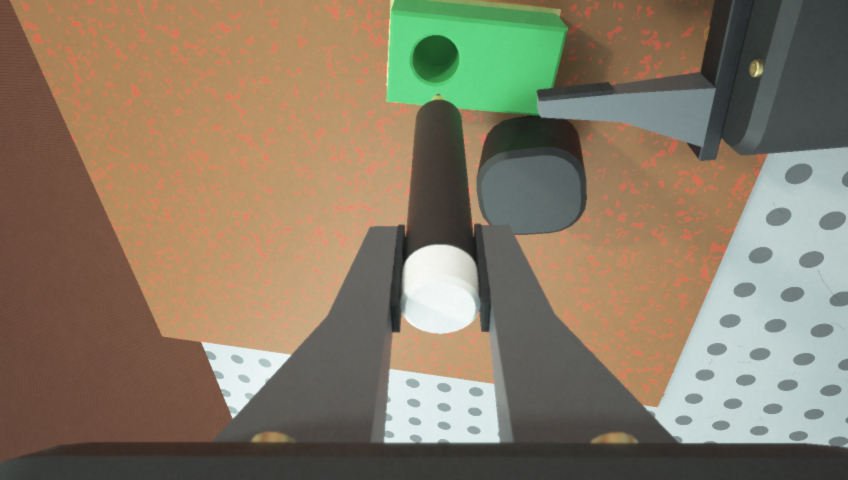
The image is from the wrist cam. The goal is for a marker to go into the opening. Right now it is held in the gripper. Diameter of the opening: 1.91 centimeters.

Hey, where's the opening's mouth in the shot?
[435, 60]

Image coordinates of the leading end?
[438, 95]

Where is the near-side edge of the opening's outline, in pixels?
[435, 35]

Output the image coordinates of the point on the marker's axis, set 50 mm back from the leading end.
[438, 159]

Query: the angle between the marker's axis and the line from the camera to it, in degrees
20°

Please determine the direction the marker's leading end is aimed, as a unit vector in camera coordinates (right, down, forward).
[0.02, -0.60, 0.80]

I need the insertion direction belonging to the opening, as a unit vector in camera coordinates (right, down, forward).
[0.02, -0.60, 0.80]

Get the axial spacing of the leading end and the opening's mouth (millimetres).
26.6 mm

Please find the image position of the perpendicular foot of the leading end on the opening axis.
[435, 83]

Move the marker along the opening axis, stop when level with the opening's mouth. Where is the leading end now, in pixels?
[438, 71]

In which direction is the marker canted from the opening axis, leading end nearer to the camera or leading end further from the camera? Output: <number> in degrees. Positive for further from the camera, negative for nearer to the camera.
0

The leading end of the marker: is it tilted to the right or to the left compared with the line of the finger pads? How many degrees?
0°

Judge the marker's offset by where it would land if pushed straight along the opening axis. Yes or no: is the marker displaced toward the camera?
No

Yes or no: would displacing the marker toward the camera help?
Yes

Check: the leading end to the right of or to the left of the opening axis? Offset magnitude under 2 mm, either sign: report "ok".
ok

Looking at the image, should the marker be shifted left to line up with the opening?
Yes
